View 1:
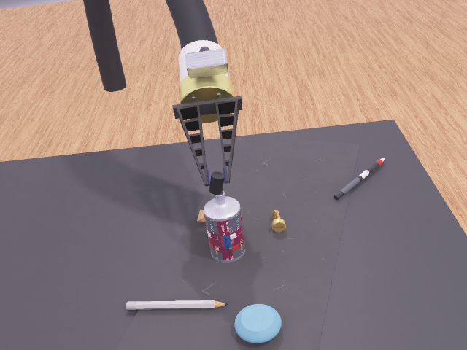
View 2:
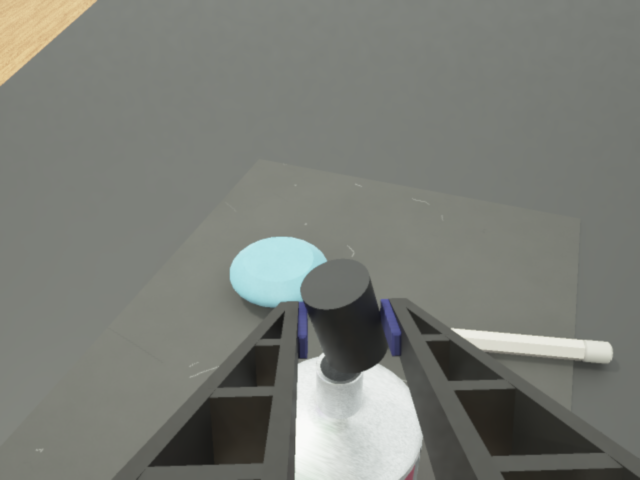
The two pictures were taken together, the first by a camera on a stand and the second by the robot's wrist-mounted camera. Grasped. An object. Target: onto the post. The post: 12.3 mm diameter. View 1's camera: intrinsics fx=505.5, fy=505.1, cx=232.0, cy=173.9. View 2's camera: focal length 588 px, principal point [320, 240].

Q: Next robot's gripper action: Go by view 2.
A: Tilt the object's top 14 degrees right, pivoting on its lower end. Shift the object 4.1 mm left and 1.7 mm to the near side. Then push it straight on.
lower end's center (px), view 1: [215, 190]
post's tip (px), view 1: [219, 193]
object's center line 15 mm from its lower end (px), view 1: [217, 180]
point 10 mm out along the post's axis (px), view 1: [218, 186]
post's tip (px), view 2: [339, 365]
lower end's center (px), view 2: [356, 347]
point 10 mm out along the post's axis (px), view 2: [340, 338]
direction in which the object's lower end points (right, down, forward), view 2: [0.25, 0.75, 0.60]
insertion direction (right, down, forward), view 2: [0.01, 0.79, 0.61]
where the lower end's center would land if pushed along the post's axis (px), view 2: [355, 360]
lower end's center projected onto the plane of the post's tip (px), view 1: [216, 194]
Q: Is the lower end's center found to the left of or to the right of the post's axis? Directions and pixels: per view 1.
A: left
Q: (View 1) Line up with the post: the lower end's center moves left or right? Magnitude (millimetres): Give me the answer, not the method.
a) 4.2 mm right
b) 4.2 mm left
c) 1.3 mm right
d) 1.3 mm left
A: a
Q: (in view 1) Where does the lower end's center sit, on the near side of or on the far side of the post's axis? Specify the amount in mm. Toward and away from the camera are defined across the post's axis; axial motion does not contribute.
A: 1.2 mm to the near side
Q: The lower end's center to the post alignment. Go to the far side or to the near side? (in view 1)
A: far side
